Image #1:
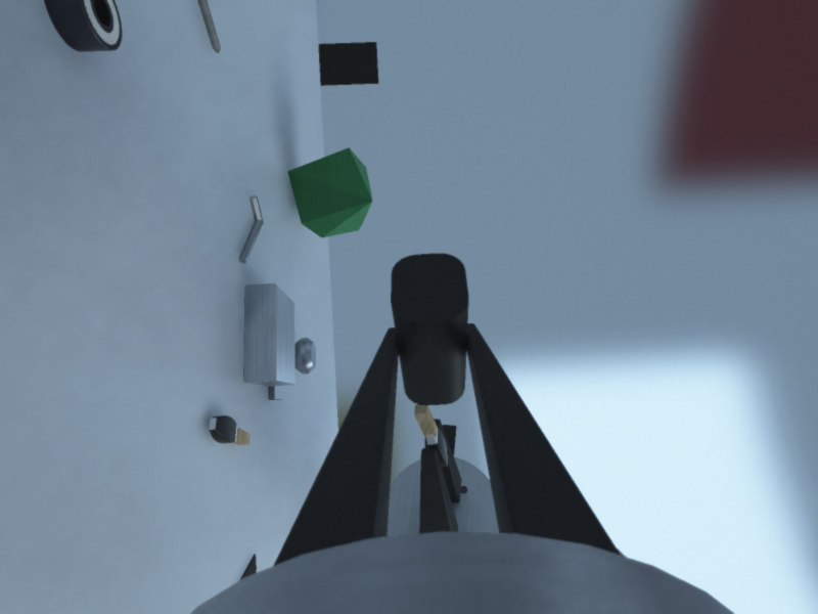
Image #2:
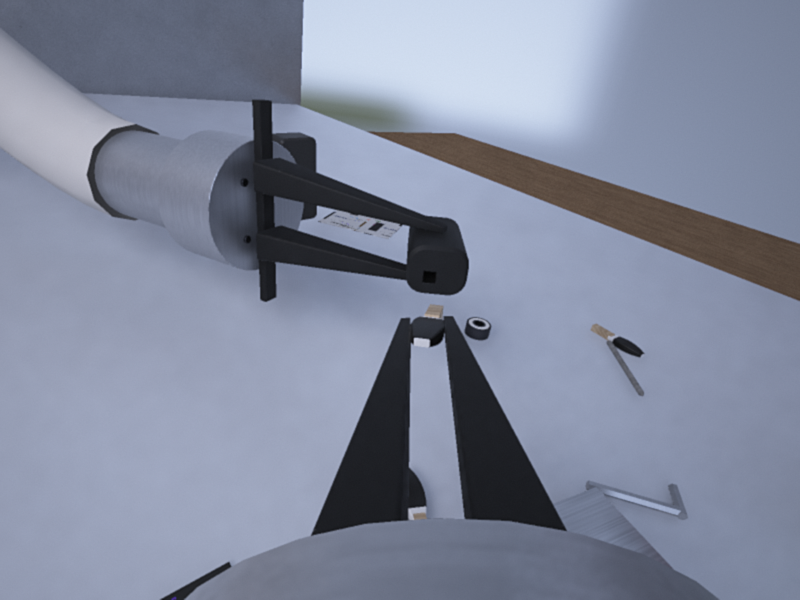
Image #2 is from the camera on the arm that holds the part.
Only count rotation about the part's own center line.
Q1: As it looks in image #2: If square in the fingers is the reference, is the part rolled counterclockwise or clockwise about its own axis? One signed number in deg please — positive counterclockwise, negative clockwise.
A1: -8

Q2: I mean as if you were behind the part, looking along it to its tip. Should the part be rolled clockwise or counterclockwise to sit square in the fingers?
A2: counterclockwise

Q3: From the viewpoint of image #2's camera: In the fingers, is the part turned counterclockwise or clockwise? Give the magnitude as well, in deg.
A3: clockwise, 8 degrees
